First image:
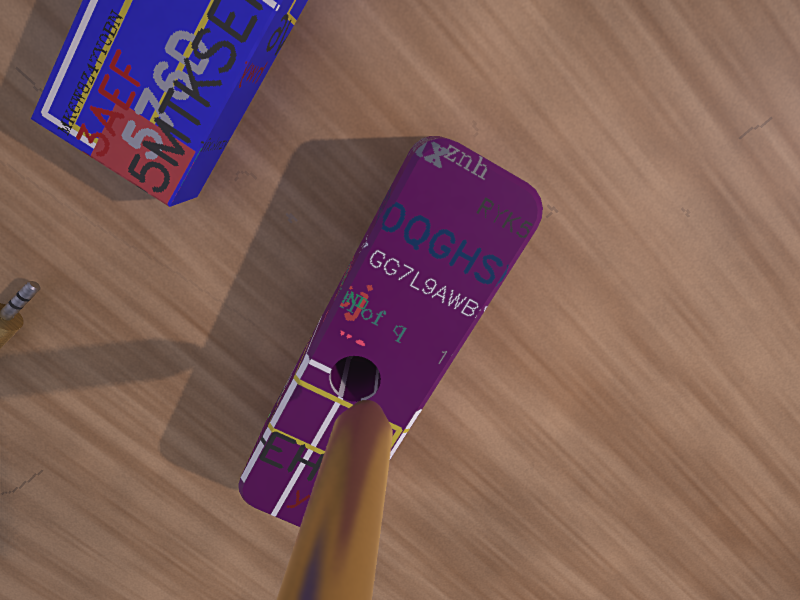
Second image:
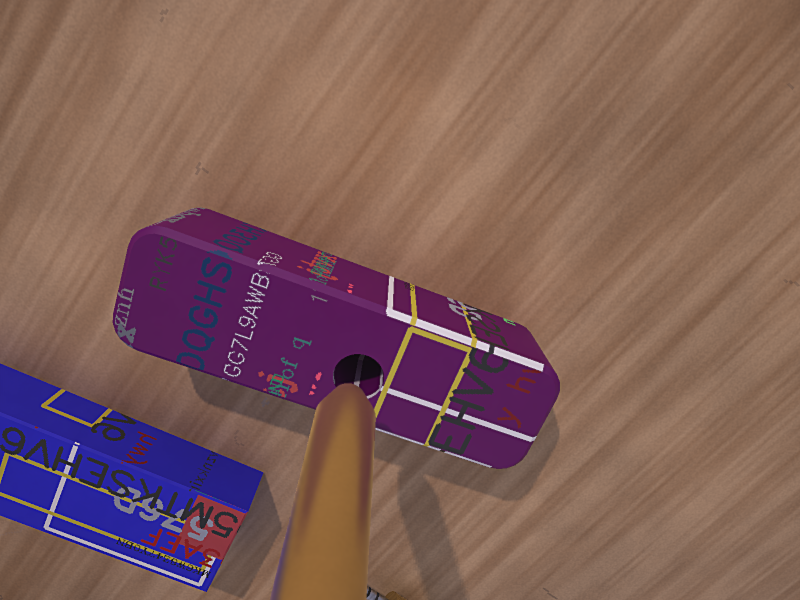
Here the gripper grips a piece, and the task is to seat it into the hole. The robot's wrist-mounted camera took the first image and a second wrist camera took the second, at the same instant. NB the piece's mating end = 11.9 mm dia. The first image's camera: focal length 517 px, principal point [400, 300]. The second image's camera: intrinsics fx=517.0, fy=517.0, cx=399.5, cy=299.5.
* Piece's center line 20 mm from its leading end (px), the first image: [353, 476]
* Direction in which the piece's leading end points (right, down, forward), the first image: [0.06, -0.33, 0.94]
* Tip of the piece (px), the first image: [367, 414]
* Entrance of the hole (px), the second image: [358, 377]
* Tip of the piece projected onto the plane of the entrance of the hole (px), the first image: [371, 378]
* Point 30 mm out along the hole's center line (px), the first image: [341, 455]
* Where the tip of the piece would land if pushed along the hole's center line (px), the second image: [354, 363]
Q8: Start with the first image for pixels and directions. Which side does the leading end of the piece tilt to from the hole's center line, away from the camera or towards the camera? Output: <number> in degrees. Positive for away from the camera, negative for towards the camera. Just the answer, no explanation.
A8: -1
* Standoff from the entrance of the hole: 16.3 mm
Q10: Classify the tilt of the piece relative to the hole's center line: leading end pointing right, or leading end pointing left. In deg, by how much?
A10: 3° right
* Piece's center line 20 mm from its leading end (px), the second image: [338, 462]
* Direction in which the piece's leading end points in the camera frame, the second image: [-0.01, -0.38, 0.93]
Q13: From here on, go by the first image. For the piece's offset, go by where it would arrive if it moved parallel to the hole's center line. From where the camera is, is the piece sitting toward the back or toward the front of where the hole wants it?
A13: front
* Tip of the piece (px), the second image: [348, 397]
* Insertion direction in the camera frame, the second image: [0.00, -0.32, 0.95]
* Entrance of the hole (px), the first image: [355, 379]
